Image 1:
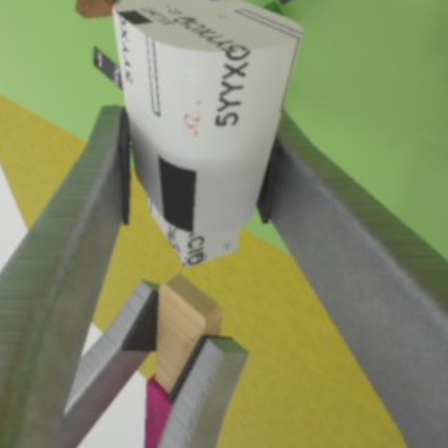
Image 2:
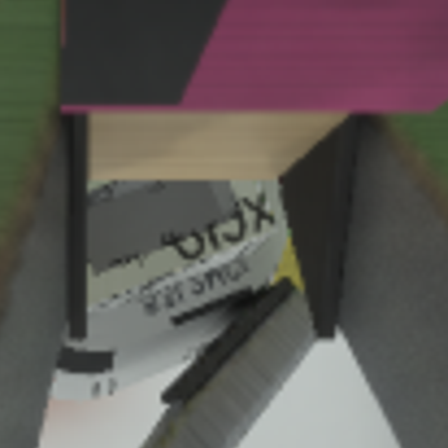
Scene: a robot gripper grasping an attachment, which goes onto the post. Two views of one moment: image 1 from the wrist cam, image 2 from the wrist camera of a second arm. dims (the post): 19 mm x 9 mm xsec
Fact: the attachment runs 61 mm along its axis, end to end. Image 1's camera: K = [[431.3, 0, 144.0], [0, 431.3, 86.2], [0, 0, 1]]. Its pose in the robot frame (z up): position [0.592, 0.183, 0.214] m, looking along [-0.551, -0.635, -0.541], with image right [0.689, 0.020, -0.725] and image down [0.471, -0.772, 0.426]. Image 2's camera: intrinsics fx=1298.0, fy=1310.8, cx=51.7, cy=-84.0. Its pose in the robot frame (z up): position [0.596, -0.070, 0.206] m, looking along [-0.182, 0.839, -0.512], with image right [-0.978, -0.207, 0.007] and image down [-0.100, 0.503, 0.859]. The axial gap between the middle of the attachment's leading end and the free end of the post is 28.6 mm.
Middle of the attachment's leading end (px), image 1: x=189, y=226
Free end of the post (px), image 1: x=191, y=294
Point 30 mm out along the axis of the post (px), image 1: x=197, y=217
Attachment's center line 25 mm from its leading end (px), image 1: x=192, y=152
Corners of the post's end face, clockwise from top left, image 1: x=164, y=284, x=178, y=273, x=218, y=304, x=204, y=317
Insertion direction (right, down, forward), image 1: [-0.02, 0.92, 0.39]
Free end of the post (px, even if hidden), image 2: x=174, y=136
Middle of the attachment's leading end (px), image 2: x=154, y=207
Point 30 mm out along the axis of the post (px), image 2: x=152, y=179
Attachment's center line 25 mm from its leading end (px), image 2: x=140, y=238
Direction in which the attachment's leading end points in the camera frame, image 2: [0.00, -0.37, -0.93]
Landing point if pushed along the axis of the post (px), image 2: x=176, y=171
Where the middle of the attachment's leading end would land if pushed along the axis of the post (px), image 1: x=183, y=300
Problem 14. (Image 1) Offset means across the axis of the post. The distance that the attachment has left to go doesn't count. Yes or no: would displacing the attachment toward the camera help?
No
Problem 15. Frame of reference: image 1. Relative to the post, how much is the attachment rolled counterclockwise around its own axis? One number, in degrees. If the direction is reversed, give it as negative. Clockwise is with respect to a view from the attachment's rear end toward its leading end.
-21
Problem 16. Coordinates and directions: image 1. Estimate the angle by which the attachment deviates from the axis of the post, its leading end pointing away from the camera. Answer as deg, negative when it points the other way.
2
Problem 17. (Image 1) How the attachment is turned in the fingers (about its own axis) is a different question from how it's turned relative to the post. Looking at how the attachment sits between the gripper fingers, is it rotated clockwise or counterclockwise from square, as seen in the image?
Counterclockwise
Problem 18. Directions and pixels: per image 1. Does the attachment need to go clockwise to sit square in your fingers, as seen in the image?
Yes
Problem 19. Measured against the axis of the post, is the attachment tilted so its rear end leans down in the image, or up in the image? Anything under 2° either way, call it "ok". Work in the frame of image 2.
Down
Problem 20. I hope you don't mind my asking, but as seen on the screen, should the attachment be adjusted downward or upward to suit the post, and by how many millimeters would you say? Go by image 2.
Upward, 3.5 mm
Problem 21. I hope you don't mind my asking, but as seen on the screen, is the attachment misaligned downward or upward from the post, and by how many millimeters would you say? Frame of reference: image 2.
Downward, 3.5 mm
